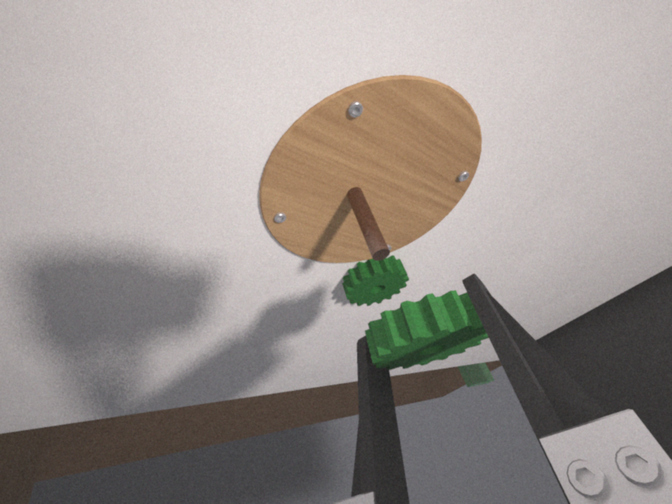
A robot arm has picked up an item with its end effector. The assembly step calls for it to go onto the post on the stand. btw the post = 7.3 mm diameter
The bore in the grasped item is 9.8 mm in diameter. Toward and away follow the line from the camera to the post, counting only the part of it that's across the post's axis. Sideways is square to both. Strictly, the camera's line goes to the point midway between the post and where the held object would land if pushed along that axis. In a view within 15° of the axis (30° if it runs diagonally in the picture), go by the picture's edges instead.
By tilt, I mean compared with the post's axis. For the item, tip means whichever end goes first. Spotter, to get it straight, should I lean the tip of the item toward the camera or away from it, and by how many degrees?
Away from the camera, 2°
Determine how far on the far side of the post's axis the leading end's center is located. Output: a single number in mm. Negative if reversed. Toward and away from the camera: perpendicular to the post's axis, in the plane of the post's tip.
10.5
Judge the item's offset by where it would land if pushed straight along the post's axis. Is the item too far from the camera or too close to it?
Too far from the camera, by 10.5 mm.
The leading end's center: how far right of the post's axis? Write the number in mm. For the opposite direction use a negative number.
3.8
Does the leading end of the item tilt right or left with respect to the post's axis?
Right
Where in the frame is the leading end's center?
[420, 318]
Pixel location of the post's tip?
[381, 254]
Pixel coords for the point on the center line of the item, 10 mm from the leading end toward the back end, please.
[430, 345]
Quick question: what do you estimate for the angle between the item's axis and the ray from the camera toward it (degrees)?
72
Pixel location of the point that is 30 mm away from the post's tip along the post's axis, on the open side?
[411, 324]
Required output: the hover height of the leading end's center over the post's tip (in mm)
25.8
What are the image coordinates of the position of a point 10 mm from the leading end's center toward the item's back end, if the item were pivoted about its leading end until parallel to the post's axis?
[432, 344]
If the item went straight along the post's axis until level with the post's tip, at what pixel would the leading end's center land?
[395, 263]
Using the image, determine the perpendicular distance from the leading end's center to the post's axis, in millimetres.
11.2
